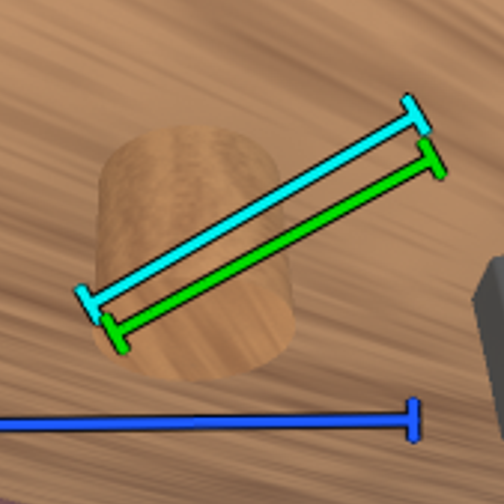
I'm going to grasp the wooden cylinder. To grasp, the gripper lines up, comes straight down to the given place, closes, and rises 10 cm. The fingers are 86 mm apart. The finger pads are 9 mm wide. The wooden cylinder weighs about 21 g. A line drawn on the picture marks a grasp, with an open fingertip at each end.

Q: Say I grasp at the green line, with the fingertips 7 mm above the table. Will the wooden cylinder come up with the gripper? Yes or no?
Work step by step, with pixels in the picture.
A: Open fingertips: (114, 333) and (432, 158)
Way in: clear.
The fingers overlap it by 27 mm from their tips.
They meet a corner or a slope.
That's too steep for friction to hold.
Answer: No
